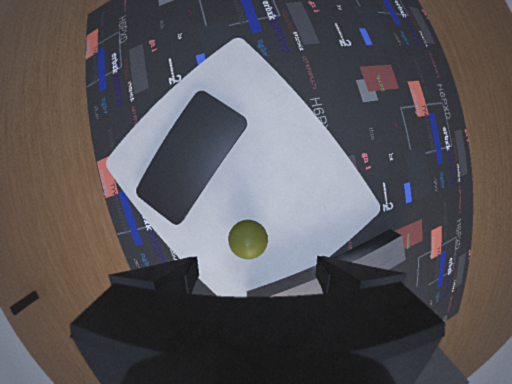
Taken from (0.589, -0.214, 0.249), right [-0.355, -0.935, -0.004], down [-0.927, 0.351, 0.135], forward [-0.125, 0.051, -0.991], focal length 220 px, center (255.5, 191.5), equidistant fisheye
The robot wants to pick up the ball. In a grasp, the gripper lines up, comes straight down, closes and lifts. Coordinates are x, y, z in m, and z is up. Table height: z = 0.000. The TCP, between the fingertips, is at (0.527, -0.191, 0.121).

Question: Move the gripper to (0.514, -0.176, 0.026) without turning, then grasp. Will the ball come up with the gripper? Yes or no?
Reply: Yes

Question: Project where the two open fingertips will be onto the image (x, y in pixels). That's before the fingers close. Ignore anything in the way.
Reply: (212, 240) and (283, 241)

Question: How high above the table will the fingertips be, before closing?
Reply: 0.026 m
